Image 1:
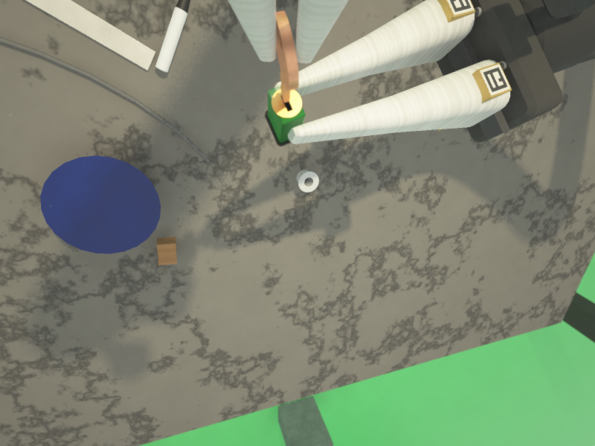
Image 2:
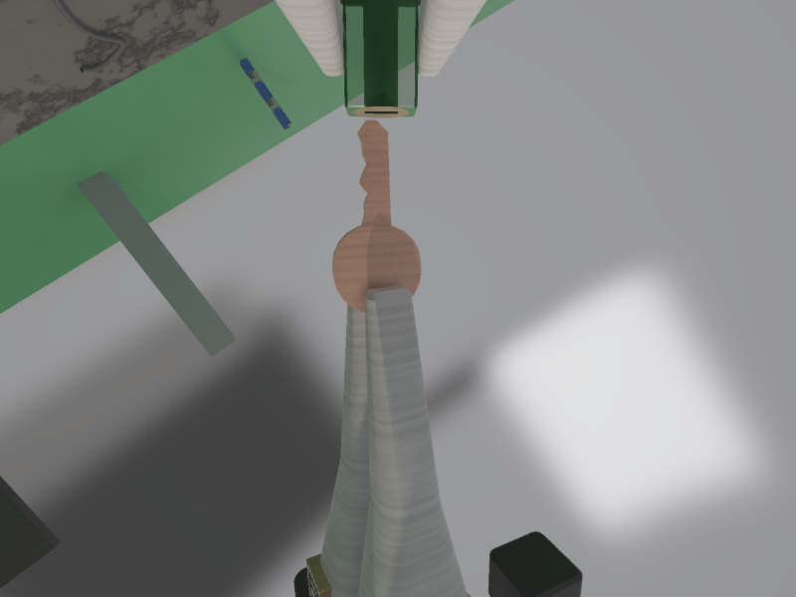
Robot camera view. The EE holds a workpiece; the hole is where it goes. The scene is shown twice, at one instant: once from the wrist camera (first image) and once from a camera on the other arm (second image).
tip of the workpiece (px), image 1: (284, 95)
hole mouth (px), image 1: (286, 102)
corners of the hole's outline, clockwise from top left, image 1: (280, 95), (285, 93), (293, 109), (287, 112)
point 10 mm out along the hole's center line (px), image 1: (288, 93)
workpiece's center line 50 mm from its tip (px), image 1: (286, 35)
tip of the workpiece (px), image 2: (370, 120)
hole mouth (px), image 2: (381, 112)
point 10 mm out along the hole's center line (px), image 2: (381, 152)
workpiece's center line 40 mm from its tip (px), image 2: (377, 272)
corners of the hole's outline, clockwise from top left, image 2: (364, 111), (398, 111), (397, 113), (364, 113)
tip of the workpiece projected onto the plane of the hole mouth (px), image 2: (370, 112)
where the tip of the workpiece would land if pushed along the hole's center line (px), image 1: (284, 97)
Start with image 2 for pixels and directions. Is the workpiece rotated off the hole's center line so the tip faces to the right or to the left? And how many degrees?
left, 2°
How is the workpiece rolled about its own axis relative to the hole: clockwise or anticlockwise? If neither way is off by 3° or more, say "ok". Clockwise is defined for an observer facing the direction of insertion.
clockwise
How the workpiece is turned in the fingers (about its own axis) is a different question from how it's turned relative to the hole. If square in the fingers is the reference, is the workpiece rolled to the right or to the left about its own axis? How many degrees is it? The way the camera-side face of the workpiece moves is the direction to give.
left, 15°
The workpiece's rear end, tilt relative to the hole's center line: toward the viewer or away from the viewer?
away
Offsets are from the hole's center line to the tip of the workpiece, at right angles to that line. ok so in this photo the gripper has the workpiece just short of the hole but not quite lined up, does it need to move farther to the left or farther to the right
farther to the right
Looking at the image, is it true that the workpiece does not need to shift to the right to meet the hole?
No
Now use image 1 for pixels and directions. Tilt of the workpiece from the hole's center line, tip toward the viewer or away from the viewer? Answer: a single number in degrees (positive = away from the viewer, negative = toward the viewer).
4
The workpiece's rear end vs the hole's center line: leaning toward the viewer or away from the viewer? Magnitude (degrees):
toward, 4°
